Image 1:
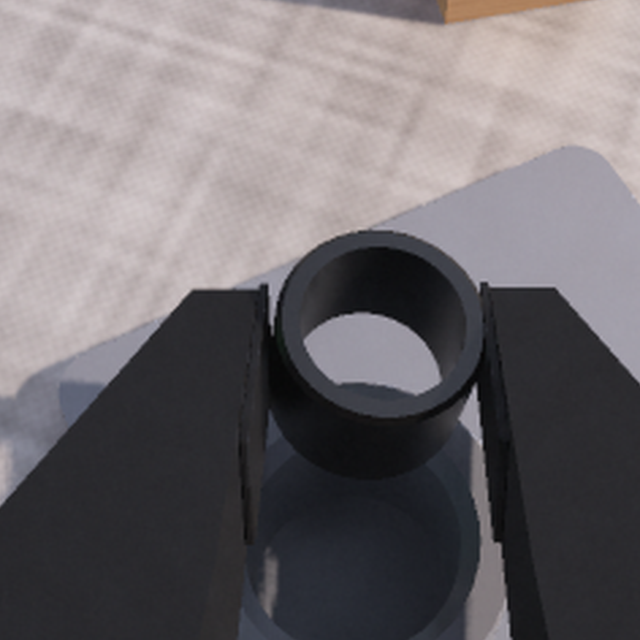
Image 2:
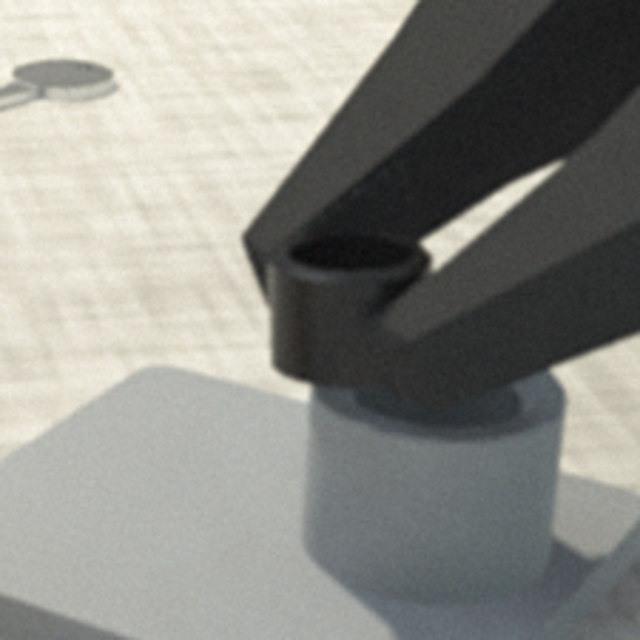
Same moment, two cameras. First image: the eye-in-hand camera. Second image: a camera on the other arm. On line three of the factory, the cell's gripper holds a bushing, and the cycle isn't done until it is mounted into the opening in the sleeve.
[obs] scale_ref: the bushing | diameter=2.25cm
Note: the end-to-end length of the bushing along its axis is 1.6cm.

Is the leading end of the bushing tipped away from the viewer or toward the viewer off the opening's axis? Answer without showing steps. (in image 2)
Toward
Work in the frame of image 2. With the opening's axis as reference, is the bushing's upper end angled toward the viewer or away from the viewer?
Away
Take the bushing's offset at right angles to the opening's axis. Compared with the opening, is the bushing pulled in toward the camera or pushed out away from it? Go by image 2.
Pulled in
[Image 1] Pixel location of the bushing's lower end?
(365, 382)
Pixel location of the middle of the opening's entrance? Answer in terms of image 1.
(353, 535)
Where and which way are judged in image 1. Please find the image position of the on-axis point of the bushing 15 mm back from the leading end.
(383, 322)
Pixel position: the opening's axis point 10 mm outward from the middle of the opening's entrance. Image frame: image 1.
(354, 504)
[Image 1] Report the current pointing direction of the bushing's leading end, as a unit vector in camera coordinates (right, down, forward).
[-0.14, 0.59, 0.79]
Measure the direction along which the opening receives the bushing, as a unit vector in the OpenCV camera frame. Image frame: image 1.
[-0.04, 0.60, 0.80]
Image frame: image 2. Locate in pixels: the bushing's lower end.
(350, 360)
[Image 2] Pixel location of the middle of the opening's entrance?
(437, 384)
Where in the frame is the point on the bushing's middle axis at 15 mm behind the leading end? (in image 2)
(350, 257)
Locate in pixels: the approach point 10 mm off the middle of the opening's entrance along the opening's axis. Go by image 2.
(443, 320)
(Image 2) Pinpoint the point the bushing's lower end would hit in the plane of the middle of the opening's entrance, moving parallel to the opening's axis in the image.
(347, 403)
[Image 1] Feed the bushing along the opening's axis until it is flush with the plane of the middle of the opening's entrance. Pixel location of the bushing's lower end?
(364, 406)
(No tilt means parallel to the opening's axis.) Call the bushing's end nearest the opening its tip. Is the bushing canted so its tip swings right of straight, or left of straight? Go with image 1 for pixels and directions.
Left
